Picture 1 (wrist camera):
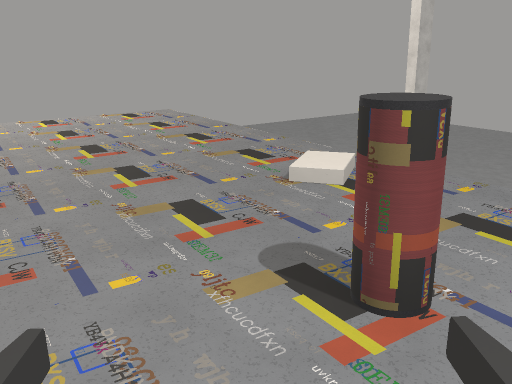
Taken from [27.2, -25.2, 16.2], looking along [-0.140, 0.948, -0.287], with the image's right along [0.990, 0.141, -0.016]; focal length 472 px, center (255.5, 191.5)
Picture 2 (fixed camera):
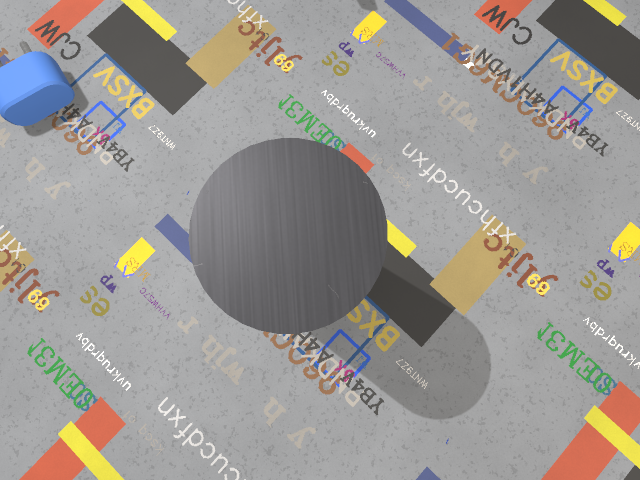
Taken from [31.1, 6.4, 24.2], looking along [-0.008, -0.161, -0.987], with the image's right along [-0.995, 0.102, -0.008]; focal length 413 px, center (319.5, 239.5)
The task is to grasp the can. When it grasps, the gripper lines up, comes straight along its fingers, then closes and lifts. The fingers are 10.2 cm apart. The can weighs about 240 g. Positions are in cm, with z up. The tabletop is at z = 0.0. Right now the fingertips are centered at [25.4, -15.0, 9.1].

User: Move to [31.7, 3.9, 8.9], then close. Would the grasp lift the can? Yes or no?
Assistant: Yes
